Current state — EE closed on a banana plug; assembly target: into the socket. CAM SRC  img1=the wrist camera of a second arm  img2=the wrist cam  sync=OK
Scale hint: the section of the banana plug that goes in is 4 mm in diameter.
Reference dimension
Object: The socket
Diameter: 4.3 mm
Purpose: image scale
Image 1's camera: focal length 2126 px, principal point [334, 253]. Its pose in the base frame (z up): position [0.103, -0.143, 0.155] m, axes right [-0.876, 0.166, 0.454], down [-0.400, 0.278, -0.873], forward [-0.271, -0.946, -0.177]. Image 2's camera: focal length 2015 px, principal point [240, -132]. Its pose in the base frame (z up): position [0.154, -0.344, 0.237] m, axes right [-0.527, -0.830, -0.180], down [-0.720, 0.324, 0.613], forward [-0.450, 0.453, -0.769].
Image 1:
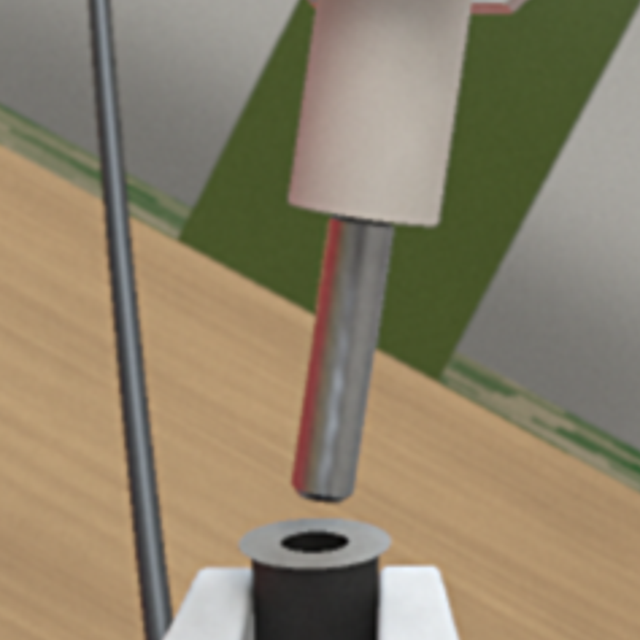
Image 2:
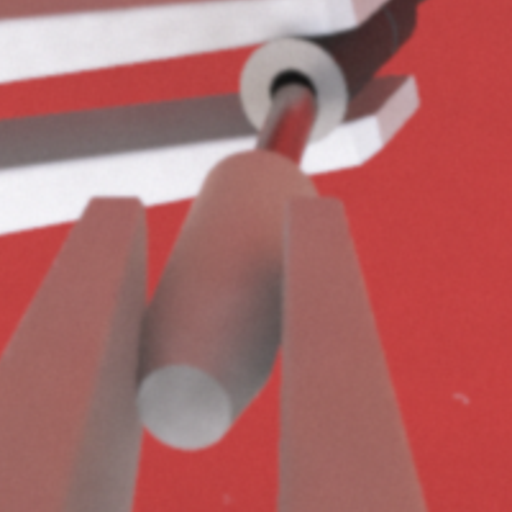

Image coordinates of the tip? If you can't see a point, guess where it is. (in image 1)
[320, 498]
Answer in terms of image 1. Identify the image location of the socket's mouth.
[314, 542]
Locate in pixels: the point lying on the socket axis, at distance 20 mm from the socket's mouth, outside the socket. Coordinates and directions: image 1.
[307, 225]
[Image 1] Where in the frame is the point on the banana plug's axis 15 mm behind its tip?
[355, 260]
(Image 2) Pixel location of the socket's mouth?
[293, 92]
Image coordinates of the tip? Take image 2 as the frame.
[296, 104]
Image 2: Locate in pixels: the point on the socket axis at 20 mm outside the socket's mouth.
[214, 166]
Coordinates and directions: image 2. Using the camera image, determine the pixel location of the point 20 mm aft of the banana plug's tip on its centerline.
[254, 218]
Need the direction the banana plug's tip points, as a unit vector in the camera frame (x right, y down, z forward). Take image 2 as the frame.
[0.18, -0.31, 0.93]
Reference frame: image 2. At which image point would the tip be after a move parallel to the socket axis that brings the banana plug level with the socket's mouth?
[305, 95]
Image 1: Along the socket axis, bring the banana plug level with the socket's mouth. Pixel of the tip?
[321, 537]
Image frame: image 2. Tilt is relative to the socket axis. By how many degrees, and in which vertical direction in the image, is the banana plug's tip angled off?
8° up
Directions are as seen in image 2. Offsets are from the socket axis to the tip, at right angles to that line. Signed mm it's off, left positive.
-1.1 mm
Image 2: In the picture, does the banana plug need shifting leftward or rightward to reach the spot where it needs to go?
It needs shifting leftward.
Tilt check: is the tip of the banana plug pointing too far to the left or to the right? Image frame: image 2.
left
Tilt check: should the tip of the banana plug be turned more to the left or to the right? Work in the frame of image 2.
right
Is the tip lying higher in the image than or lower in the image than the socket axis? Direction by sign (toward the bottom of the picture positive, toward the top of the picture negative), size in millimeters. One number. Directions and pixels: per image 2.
0.1
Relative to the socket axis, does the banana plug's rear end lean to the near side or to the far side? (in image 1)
Far side
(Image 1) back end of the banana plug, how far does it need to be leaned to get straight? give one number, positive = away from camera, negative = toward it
-6°
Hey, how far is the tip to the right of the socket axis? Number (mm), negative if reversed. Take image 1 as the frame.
0.4
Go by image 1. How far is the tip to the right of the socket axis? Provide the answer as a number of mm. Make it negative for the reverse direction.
0.4
